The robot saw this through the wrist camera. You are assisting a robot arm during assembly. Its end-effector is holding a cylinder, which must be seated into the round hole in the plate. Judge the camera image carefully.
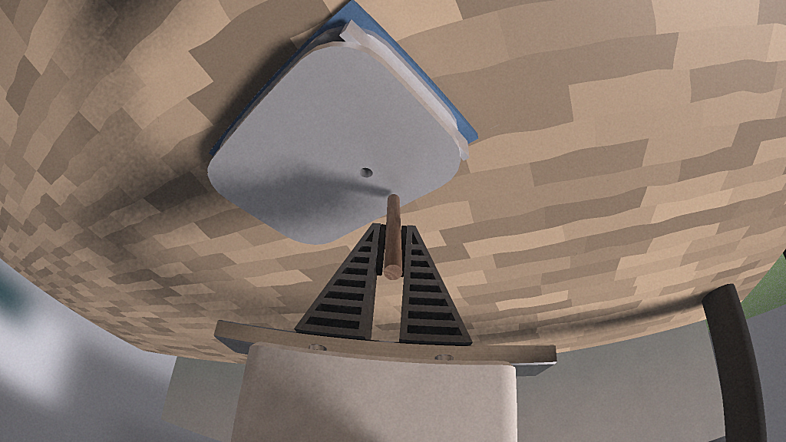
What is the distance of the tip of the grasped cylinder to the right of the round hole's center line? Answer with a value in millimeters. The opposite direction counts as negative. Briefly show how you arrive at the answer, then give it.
Leading end at (393, 199), round hole at (365, 172)
Gap along the axis ≈ 4.8 mm
Pushed straight in, it lands at (394, 191)
Its miss has a component of 30.8 px right
Scale that way ≈ 2.31 px/mm
Offset = 30.8 / 2.31 = 13.3 mm
Answer: 13.3
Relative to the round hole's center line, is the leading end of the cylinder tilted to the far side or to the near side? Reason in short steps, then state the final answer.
If it were straight, the cylinder would be seen about 49° from end-on
It's seen about 21° from end-on
Its back end leans 49 - 21 = 28° to the near side, so its leading end points to the far side
Answer: Far side
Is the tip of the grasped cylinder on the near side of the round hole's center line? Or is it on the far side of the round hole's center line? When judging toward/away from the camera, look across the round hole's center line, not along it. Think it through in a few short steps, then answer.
Leading end at (393, 199), round hole at (365, 172)
Gap along the axis ≈ 4.8 mm
Pushed straight in, it lands at (394, 191)
Its miss has a component of 15.0 px to the far side
Scale that way ≈ 1.6 px/mm
Offset = 15.0 / 1.6 = 9.4 mm
Answer: Far side
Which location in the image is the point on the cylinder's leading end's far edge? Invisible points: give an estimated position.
(392, 205)
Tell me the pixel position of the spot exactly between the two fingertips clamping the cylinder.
(393, 229)
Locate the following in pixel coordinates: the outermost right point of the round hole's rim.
(372, 173)
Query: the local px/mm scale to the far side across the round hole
1.7
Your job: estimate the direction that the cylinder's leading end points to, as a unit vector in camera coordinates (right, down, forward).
[0.01, -0.42, 0.91]
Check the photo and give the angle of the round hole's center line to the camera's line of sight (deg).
45°
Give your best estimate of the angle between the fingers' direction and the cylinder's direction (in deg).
29°
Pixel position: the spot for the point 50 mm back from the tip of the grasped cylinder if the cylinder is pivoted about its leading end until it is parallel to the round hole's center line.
(383, 306)
